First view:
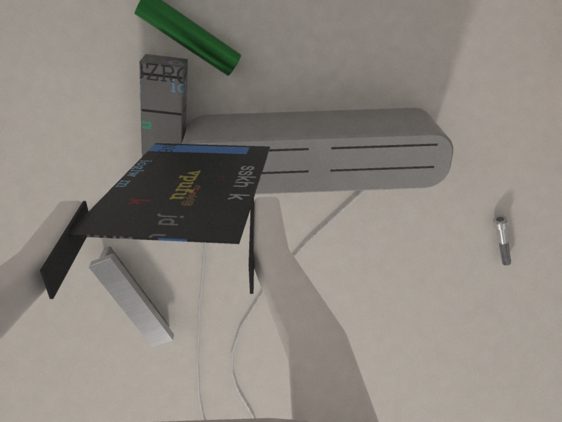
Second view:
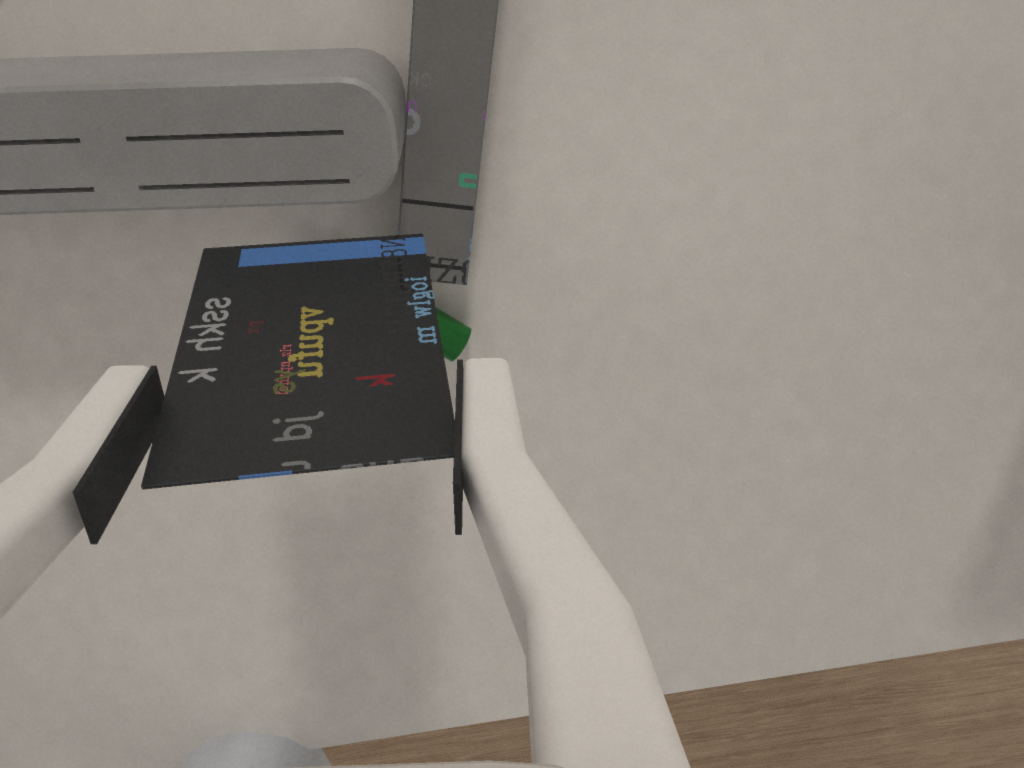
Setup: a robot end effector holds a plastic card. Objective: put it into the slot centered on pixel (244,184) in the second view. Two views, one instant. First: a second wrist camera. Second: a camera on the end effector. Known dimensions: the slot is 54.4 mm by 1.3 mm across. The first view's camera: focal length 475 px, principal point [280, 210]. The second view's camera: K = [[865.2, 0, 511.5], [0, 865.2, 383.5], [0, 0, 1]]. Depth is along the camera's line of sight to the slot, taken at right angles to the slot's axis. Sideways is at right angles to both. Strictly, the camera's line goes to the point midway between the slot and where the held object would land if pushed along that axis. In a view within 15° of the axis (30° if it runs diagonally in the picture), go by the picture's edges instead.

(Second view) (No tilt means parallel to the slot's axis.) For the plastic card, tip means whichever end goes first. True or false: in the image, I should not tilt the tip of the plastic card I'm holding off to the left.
True

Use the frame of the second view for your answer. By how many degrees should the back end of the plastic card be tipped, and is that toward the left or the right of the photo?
9°, toward the left.

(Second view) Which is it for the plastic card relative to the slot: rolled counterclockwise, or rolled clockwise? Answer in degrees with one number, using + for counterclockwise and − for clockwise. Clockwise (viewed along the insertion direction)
-1

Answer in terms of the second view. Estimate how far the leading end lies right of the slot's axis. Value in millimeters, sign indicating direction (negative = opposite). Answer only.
21.7
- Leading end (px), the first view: [212, 145]
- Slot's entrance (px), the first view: [255, 150]
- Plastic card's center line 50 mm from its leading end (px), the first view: [183, 190]
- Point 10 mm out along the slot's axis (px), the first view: [254, 159]
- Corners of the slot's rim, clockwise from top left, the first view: [203, 151], [306, 148], [306, 150], [203, 153]
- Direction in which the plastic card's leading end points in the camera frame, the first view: [0.09, -0.45, 0.89]
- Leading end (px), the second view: [315, 242]
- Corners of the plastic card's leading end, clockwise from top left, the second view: [209, 247], [417, 233], [417, 236], [210, 250]
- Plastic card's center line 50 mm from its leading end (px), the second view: [310, 354]
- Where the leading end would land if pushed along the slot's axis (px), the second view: [324, 220]
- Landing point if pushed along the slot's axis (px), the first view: [215, 133]

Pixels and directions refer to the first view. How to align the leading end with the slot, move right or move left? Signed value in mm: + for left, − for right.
-20.7

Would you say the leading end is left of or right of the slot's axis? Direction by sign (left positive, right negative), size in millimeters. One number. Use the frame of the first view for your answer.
20.7

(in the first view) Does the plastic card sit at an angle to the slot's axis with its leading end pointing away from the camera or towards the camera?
Away

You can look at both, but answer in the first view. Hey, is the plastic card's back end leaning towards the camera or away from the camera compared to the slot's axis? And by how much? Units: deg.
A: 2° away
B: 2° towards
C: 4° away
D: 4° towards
D

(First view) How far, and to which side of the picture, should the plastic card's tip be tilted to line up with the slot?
8° to the left

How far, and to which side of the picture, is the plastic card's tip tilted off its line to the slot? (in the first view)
8° to the right
